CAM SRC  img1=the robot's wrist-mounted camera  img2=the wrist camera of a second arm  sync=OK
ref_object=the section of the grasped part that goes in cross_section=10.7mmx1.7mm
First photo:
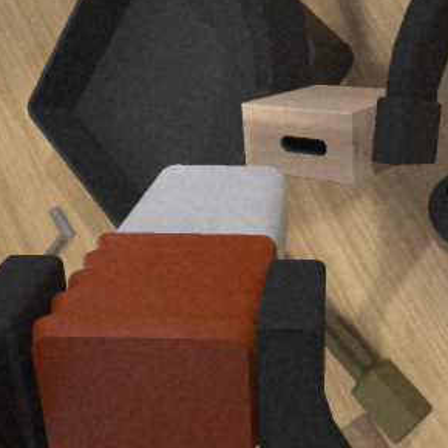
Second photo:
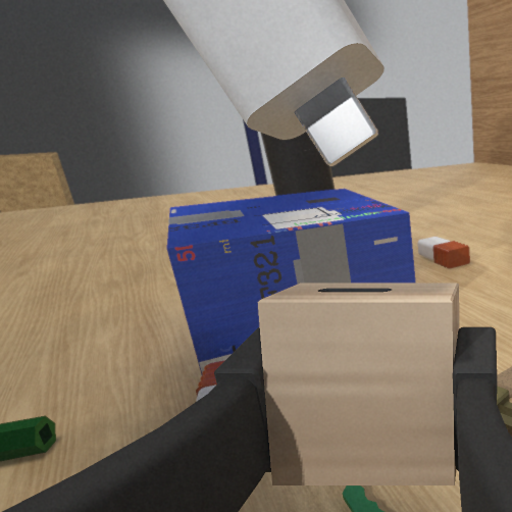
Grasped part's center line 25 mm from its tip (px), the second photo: (273, 23)
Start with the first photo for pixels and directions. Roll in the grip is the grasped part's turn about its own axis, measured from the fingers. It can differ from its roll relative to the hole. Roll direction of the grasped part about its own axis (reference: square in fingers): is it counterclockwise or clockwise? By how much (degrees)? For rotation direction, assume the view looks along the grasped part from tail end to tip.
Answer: 0.0°
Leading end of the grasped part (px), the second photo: (353, 150)
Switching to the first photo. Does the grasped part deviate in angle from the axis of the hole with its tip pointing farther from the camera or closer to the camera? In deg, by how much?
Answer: Farther, 28.4°
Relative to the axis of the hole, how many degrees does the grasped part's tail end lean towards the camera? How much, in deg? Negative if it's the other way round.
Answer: 28.4
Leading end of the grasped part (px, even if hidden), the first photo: (232, 184)
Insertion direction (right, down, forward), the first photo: [0.54, -0.26, 0.80]
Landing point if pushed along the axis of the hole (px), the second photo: (360, 287)
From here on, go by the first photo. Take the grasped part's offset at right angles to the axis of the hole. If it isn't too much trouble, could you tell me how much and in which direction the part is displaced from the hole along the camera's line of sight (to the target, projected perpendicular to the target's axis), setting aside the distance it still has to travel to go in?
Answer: 1.1 mm away from the camera
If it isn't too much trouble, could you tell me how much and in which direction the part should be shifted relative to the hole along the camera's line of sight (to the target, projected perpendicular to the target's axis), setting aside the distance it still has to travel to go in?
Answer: 1.1 mm toward the camera
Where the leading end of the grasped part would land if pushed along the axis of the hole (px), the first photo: (303, 157)
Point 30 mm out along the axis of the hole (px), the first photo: (210, 179)
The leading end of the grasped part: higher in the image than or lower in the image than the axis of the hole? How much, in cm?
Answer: Lower, 0.25 cm
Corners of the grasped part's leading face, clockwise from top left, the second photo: (328, 165), (375, 132), (378, 134), (332, 166)
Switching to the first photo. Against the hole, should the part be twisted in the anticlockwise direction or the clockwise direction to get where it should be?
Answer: anticlockwise
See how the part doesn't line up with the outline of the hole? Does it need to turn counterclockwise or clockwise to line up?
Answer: counterclockwise
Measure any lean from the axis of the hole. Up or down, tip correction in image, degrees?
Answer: Down 16.6°
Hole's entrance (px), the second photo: (355, 290)
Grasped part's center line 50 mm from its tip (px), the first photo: (175, 326)
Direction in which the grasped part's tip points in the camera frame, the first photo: [0.01, -0.37, 0.93]
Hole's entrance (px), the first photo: (303, 145)
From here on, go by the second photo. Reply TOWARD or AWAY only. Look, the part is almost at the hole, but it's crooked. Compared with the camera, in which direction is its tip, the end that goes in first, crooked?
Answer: TOWARD
